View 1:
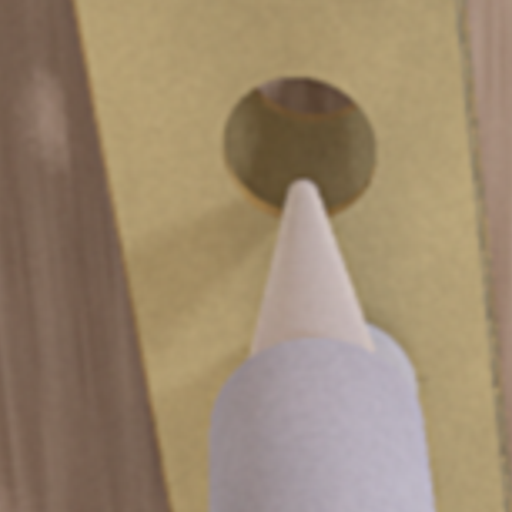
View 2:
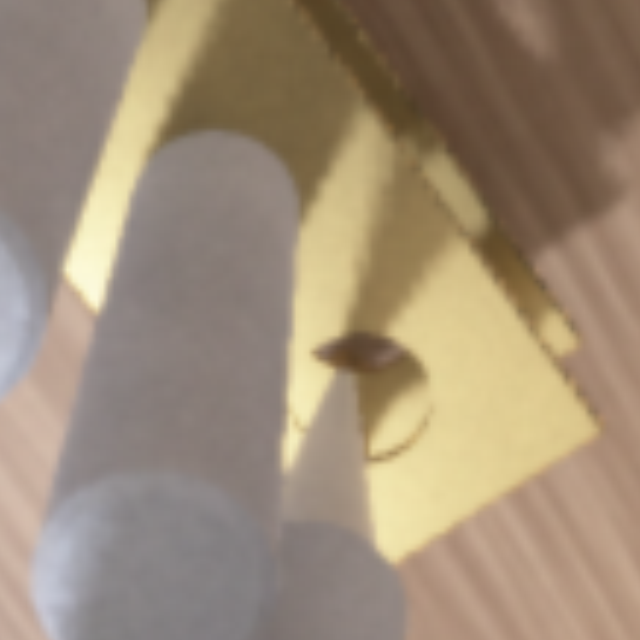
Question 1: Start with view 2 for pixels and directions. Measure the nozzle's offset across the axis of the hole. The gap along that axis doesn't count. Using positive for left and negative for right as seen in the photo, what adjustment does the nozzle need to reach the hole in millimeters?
-1.7 mm
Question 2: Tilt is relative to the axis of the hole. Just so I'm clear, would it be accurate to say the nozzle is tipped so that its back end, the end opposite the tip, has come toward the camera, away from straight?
No
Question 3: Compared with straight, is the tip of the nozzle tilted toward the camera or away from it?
The tip is tilted 2° toward the camera.
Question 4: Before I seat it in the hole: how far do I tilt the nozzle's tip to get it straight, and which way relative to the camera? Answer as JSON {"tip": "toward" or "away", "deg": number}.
{"tip": "away", "deg": 2}
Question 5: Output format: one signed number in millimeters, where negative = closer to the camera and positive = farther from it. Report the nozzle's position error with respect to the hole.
-2.5
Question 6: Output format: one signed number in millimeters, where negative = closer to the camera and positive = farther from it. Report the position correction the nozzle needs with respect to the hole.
2.5
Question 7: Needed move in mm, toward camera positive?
-2.5 mm
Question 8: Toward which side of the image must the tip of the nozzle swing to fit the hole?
Left
